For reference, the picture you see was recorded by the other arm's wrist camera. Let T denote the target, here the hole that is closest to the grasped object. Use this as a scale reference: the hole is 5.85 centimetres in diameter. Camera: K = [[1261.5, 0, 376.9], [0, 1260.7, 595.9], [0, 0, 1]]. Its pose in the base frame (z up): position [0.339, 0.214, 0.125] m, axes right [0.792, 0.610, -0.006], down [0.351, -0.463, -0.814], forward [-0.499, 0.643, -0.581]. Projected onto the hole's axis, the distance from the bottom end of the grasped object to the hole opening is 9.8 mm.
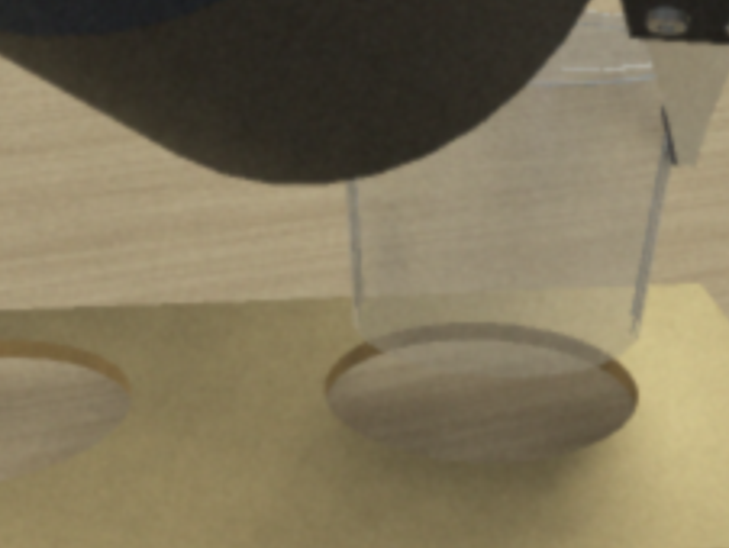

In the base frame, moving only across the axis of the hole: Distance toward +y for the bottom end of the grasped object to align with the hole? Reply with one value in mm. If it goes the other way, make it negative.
-7.6

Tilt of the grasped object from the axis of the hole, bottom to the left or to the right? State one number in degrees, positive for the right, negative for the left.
-0.8

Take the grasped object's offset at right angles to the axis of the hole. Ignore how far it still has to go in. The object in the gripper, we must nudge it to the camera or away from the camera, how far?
To the camera, 7.6 mm.

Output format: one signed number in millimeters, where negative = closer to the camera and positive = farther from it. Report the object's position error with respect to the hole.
7.6

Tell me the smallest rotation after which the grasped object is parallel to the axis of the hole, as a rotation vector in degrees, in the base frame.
[3, 1, 0]

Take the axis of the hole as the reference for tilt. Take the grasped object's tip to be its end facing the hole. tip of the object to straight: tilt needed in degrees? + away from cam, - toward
+2.6°

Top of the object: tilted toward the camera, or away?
Away

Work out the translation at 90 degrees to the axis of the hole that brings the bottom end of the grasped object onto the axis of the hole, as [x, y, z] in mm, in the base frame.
[2.2, -7.6, 0.0]

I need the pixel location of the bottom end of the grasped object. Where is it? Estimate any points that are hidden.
x=495, y=319

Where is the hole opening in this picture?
x=480, y=385

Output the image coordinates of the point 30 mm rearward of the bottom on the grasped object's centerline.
x=506, y=155

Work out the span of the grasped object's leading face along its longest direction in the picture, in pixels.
285 px

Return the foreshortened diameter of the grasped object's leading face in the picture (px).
103 px

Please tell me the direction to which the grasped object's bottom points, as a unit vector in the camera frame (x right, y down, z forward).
[-0.01, 0.84, 0.55]

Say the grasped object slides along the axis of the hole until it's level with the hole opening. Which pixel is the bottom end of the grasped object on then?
x=492, y=368

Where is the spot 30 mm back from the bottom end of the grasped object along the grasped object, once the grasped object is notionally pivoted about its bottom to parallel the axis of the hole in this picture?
x=503, y=157
